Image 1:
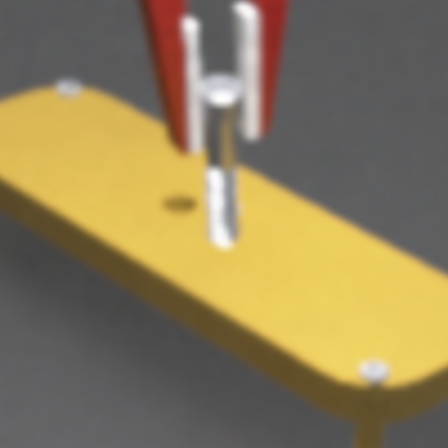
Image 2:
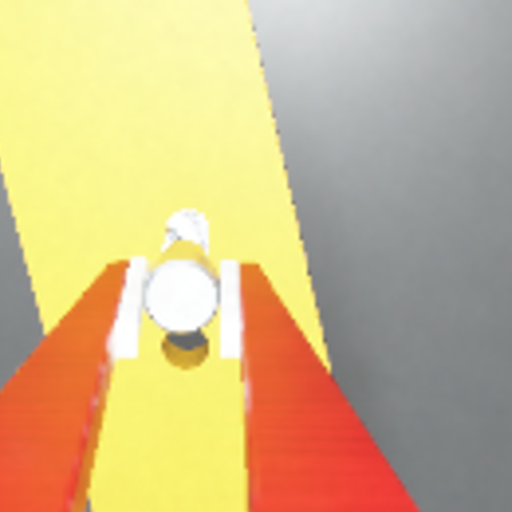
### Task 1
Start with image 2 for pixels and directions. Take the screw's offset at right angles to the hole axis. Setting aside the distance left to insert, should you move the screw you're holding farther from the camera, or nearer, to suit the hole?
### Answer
Farther
